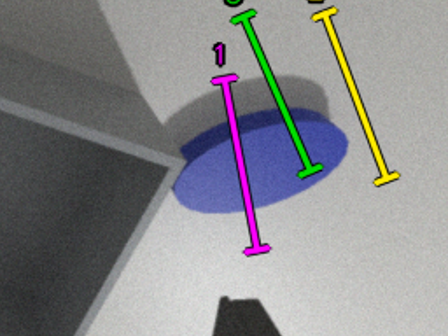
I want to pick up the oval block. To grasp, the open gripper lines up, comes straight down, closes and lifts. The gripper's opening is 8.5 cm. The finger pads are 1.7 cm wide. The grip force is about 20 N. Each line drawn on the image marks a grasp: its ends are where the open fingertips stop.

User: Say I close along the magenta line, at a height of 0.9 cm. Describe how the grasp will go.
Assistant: It's held firmly, and lifts cleanly.
